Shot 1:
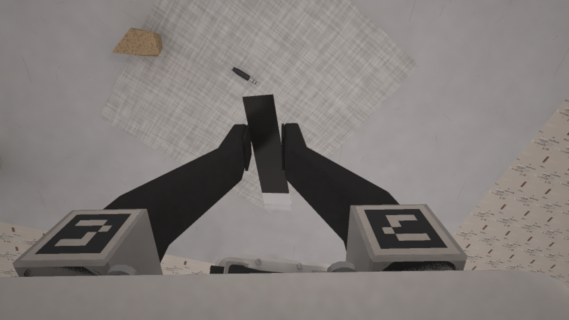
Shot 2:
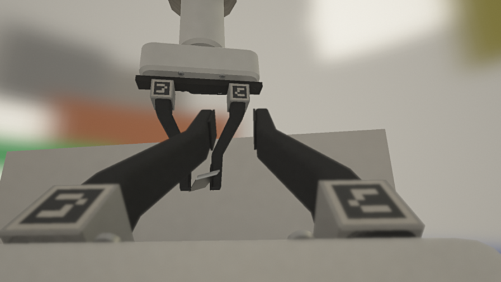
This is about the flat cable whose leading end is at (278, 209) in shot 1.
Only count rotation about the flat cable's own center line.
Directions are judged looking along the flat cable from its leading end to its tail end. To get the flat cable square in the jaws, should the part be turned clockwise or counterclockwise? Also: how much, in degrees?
Clockwise, 16°
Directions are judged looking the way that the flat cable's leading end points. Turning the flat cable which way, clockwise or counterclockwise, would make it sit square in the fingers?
Counterclockwise
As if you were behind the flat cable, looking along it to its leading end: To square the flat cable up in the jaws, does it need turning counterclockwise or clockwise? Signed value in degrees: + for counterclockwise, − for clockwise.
16
